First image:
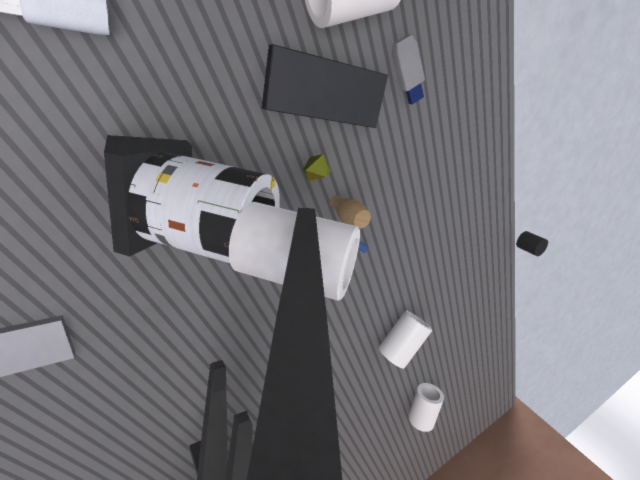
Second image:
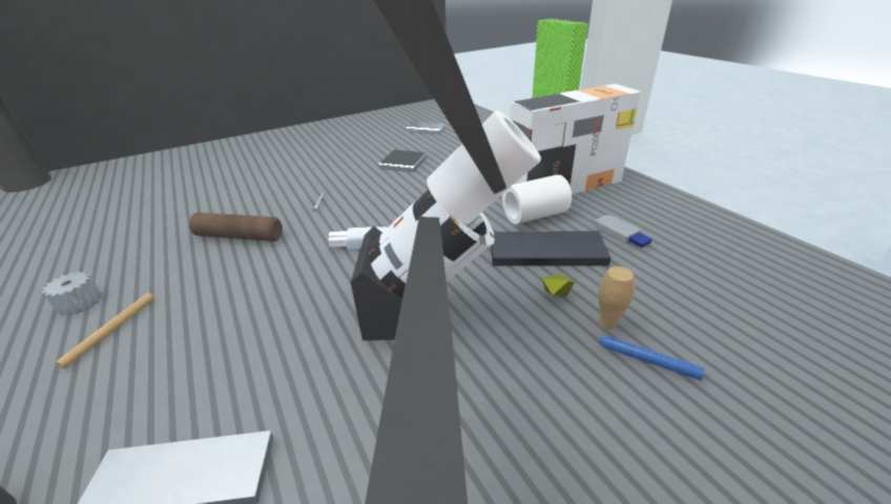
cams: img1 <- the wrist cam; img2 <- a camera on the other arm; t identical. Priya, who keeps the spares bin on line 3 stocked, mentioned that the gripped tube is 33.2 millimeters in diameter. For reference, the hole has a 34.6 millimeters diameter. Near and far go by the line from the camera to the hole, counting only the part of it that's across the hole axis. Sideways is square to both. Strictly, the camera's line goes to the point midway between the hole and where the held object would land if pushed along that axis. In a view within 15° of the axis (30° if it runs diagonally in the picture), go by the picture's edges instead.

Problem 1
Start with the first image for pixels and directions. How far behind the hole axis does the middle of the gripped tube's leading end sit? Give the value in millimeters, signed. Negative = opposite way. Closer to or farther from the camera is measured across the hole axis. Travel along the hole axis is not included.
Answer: -10.4
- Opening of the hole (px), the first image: (260, 221)
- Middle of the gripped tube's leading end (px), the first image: (247, 236)
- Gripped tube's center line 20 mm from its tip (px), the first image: (287, 247)
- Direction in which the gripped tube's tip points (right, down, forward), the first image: [-0.94, -0.24, 0.22]
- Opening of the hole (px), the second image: (466, 211)
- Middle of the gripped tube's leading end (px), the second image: (449, 199)
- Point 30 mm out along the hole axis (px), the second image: (506, 175)
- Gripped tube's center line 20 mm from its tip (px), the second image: (476, 175)
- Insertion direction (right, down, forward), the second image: [-0.69, 0.59, 0.41]
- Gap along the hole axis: 0.1 mm
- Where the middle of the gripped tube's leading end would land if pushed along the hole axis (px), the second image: (449, 199)
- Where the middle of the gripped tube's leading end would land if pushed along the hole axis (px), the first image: (247, 236)
